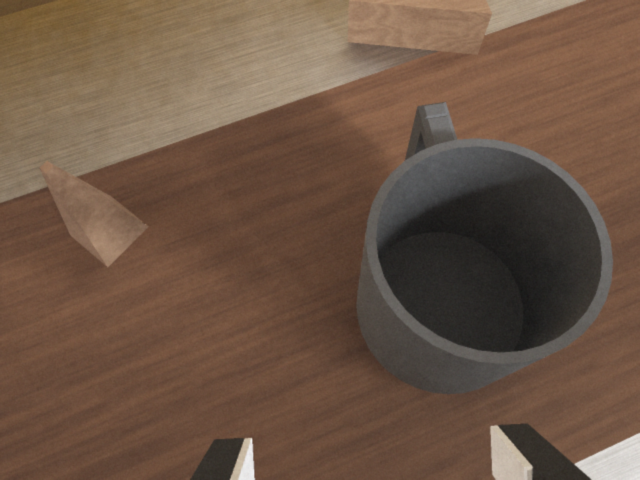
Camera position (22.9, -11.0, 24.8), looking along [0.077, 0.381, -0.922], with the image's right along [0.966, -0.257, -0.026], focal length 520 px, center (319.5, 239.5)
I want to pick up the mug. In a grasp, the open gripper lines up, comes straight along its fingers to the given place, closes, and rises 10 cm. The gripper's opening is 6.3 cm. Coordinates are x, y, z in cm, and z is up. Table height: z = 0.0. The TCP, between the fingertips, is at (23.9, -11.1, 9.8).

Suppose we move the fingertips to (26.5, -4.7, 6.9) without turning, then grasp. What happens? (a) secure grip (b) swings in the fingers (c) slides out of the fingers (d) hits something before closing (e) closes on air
a
